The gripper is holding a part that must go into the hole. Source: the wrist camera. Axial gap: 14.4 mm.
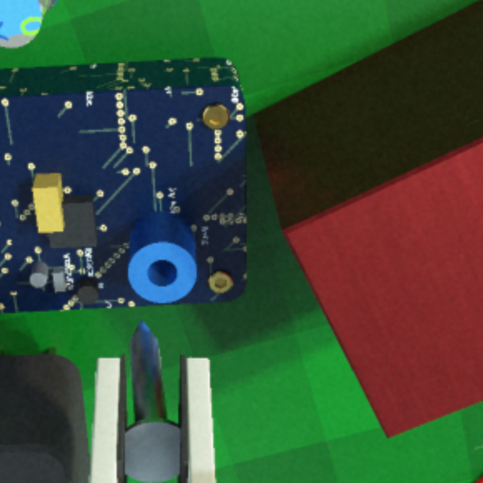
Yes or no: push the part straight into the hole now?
No. Swing the part's rear end 3° to the left, pivoting on its tip. Move the part 3.7 mm to the right and 2.1 mm toward the viewer. Then guide it straight in.
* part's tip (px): (141, 322)
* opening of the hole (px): (162, 273)
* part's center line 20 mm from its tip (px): (147, 387)
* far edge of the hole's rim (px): (162, 286)
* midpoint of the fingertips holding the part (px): (152, 408)
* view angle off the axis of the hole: 29°
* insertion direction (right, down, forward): [-0.02, -0.56, 0.83]
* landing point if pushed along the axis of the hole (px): (142, 282)
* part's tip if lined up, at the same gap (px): (162, 312)
